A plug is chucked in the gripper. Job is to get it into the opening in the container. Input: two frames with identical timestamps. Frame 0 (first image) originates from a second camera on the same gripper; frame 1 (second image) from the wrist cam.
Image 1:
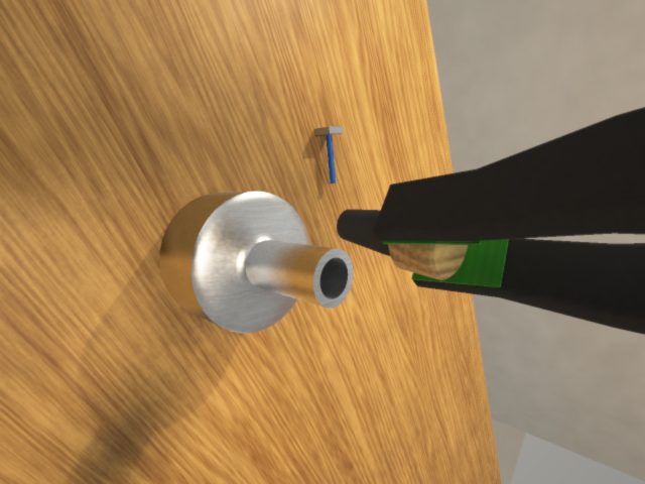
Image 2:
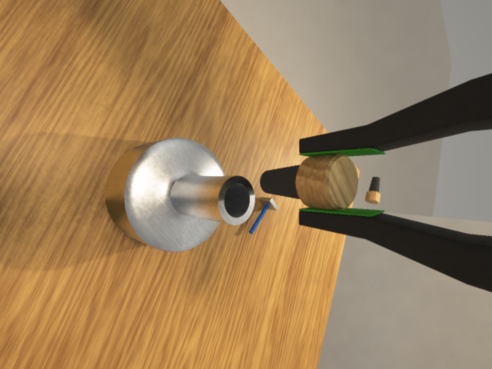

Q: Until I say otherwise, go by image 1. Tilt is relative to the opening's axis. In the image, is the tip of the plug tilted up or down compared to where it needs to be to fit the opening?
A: up
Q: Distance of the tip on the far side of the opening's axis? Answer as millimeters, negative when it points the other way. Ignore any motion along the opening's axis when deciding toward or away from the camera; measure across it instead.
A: +1
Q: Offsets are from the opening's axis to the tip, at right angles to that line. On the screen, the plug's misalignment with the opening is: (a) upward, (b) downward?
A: (a) upward
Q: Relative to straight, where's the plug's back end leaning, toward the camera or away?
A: It's leaning toward the camera.
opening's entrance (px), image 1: [334, 278]
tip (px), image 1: [347, 224]
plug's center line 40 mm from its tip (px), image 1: [448, 244]
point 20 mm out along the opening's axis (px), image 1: [379, 287]
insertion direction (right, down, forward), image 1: [-0.73, -0.09, 0.68]
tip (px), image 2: [268, 181]
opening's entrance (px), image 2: [237, 200]
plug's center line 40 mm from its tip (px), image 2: [341, 182]
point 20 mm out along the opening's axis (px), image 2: [271, 203]
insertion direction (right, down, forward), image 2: [-0.70, -0.03, 0.71]
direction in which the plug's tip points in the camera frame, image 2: [-0.61, -0.01, 0.80]
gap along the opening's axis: 2 mm
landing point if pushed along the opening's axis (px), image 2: [265, 181]
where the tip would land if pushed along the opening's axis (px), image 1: [343, 224]
